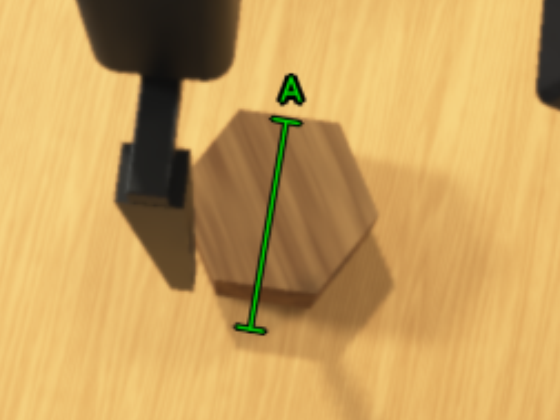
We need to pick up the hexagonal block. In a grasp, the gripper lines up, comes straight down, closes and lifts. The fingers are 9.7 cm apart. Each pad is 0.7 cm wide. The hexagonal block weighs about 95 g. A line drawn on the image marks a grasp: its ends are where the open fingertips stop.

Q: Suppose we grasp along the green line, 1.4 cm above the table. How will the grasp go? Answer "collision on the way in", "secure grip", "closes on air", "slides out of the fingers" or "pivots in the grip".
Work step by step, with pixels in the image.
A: Open fingertips: (250, 329) and (286, 121)
Way in: clear.
The fingers overlap it by 1.7 cm from their tips.
Width at the pads: 7.5 cm
Once gripped, the pads press on it head-on.
Weight: about 95 g
Center of mass: (276, 211), 0.2 cm horizontally from the middle of where it's gripped
The pads can hold that.
Answer: secure grip
